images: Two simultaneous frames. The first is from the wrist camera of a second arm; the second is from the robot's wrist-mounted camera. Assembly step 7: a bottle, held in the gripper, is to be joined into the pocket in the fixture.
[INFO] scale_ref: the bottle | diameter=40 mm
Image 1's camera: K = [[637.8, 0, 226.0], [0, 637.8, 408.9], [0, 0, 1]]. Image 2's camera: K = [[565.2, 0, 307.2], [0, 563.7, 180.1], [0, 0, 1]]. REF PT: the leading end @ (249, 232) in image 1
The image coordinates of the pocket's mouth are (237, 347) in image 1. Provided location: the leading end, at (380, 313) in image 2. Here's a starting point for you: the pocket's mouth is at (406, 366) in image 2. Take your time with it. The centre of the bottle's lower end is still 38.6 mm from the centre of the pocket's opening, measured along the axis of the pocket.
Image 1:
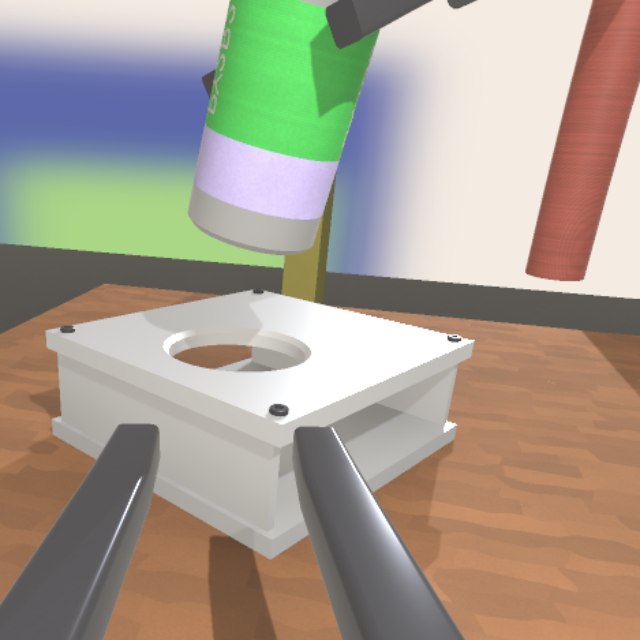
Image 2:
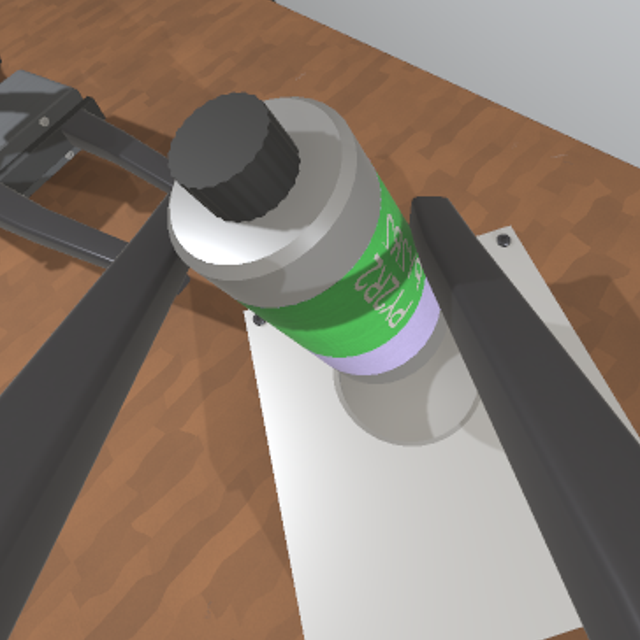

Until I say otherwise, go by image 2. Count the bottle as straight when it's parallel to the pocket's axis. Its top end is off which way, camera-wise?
Toward the camera.

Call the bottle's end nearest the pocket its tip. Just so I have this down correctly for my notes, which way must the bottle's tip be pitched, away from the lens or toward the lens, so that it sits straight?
Toward

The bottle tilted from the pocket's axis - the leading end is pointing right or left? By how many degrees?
13 deg right

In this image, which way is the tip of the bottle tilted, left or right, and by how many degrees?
Right, 13 degrees

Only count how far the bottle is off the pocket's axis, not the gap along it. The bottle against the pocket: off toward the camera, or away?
away

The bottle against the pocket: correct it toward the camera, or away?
toward the camera

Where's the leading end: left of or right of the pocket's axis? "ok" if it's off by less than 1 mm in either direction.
left
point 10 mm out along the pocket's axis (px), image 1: (238, 318)
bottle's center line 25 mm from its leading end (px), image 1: (270, 149)
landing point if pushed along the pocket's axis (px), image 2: (391, 364)
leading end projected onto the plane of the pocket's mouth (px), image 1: (242, 351)

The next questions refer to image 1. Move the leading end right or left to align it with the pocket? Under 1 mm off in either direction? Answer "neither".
left

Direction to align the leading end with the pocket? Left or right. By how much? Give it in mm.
1.8 mm left

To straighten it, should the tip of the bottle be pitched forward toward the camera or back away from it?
The tip should be pitched forward toward the camera.

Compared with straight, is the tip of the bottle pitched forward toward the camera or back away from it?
The tip is pitched back away from the camera.
